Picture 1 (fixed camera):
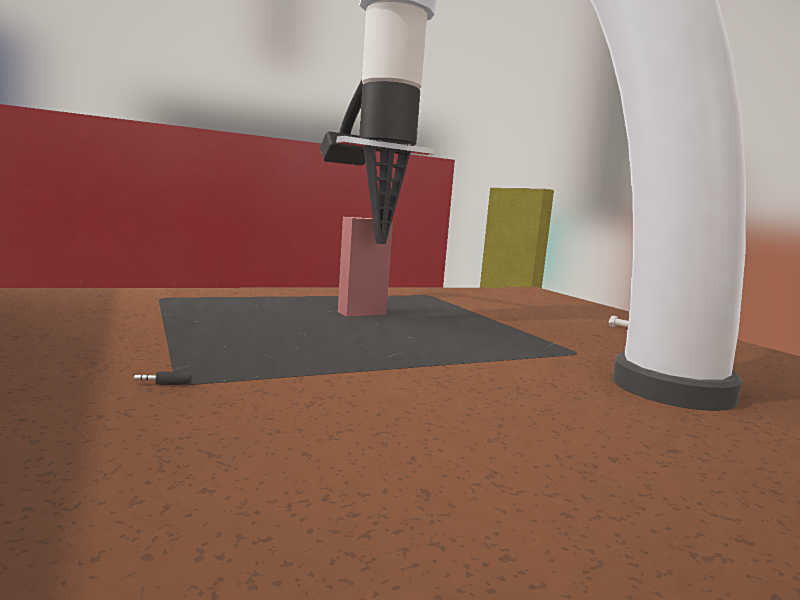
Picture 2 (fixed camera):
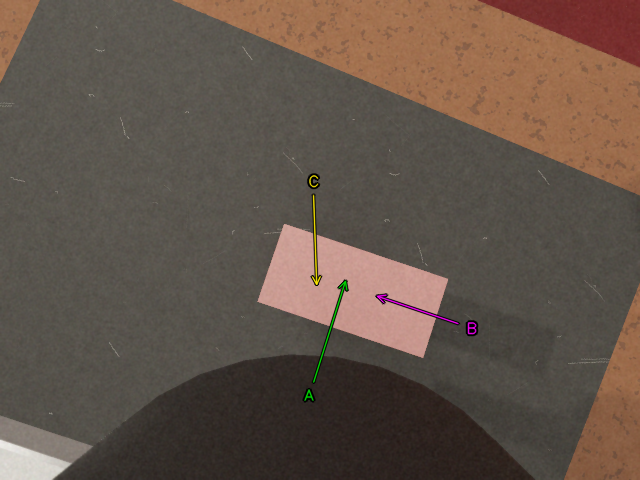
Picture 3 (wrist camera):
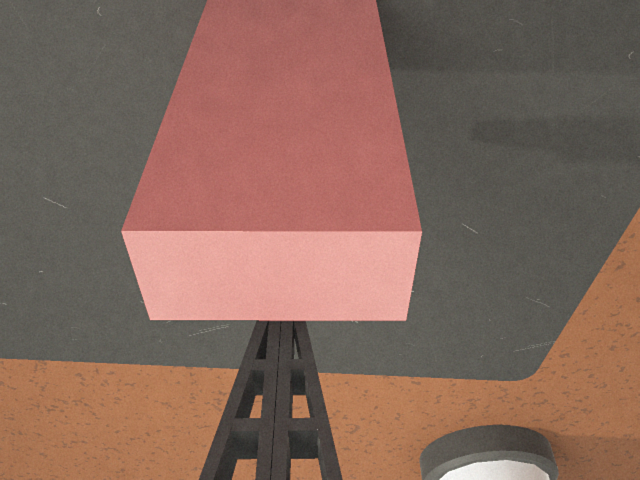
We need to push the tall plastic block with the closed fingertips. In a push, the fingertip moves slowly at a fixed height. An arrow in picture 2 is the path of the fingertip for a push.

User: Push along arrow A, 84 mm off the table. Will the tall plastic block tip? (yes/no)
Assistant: yes
